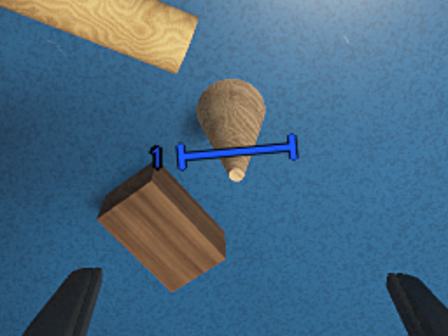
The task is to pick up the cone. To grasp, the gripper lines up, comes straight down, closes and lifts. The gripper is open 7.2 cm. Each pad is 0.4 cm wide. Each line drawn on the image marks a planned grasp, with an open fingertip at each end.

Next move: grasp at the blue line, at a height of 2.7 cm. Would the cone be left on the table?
Yes
